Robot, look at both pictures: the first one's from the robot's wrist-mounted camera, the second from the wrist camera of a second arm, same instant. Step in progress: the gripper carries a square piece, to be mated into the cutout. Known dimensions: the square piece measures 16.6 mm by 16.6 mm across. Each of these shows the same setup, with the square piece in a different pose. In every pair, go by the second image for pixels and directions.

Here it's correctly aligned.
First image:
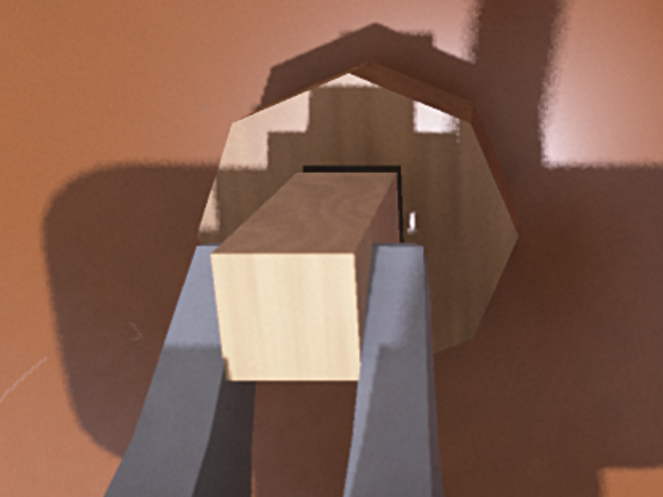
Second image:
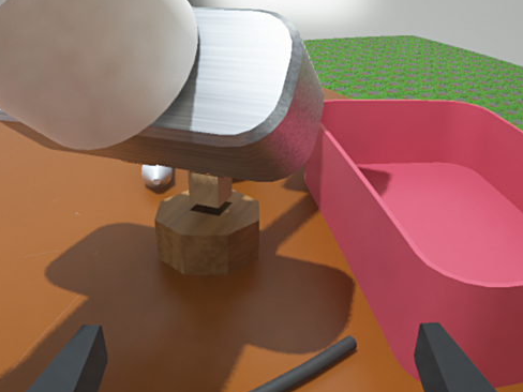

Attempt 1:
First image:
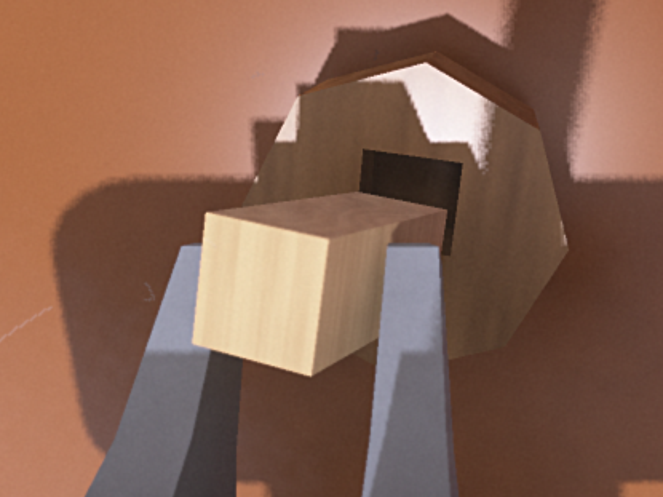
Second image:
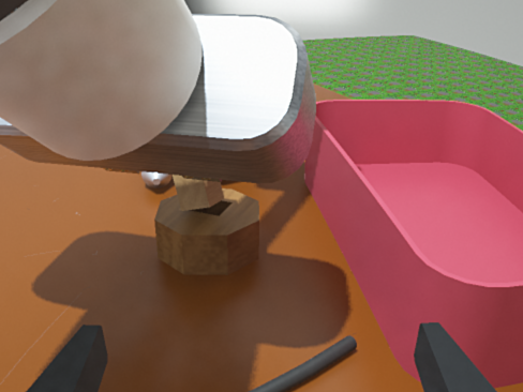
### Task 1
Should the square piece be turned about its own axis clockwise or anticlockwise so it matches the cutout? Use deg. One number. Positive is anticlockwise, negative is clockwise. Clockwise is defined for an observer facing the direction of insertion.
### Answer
-1
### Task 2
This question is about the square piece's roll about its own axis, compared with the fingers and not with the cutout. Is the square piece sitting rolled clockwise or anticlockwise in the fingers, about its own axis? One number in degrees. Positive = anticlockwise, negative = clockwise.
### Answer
-9
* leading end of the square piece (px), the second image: [203, 204]
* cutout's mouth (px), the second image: [211, 206]

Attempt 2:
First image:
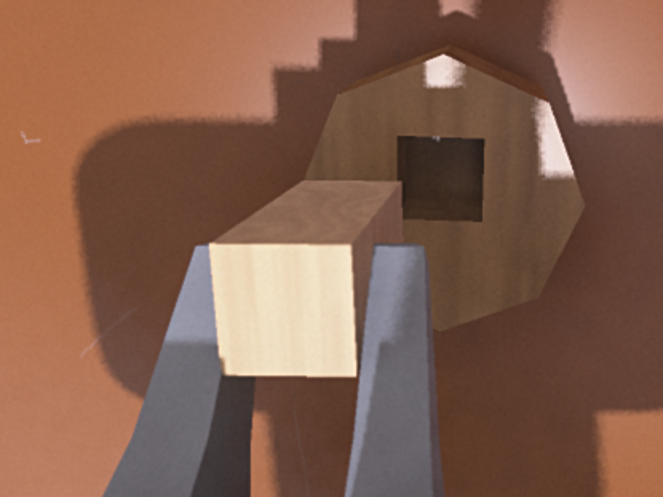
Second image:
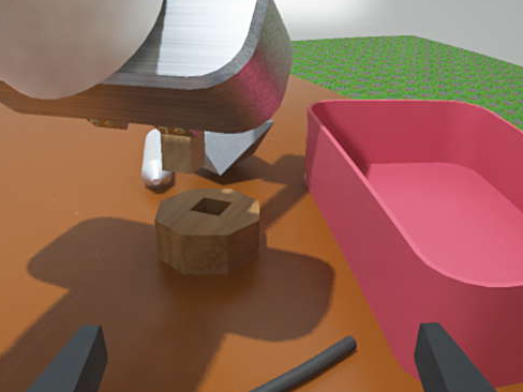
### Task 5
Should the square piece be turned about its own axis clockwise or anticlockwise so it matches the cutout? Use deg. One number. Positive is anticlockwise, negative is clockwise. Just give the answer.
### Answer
-2
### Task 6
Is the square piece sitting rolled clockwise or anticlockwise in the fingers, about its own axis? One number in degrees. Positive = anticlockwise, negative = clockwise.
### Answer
0
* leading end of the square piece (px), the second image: [184, 167]
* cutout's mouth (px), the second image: [211, 206]

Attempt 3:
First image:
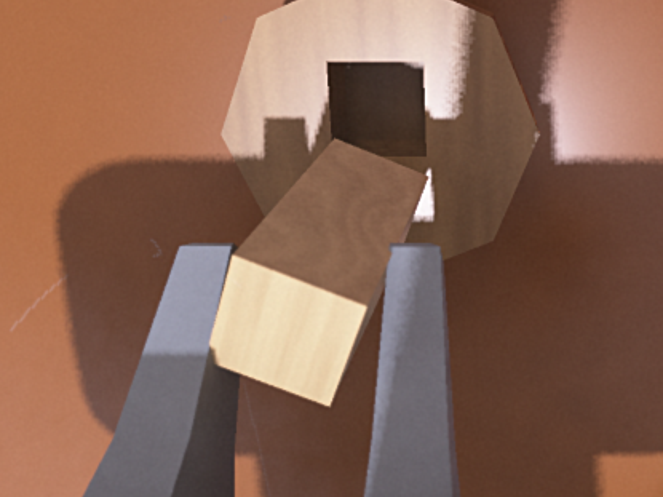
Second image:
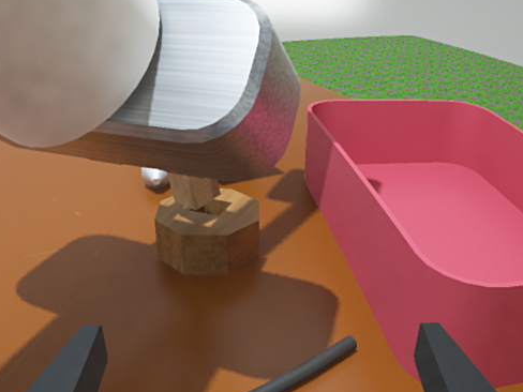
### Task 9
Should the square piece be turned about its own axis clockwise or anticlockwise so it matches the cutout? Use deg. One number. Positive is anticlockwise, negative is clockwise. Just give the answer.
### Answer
22
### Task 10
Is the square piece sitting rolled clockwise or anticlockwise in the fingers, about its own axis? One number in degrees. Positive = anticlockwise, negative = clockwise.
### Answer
-21
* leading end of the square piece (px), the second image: [197, 197]
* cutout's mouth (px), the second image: [211, 206]

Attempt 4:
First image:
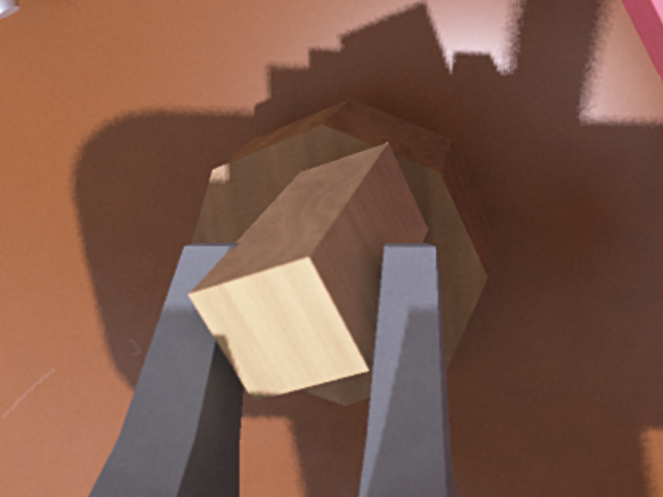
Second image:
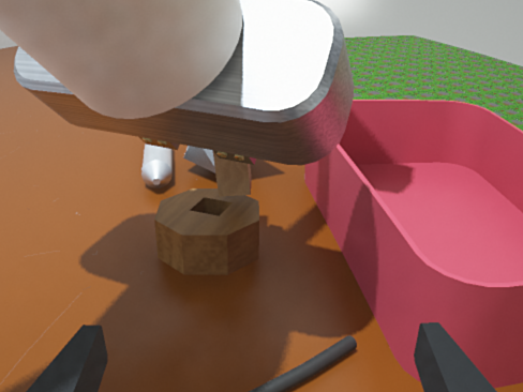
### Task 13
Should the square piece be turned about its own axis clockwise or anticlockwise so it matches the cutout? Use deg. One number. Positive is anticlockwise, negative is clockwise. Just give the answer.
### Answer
-20
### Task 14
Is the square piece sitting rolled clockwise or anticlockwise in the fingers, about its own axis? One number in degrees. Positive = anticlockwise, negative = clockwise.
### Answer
21
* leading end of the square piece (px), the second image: [235, 188]
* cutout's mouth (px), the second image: [211, 206]
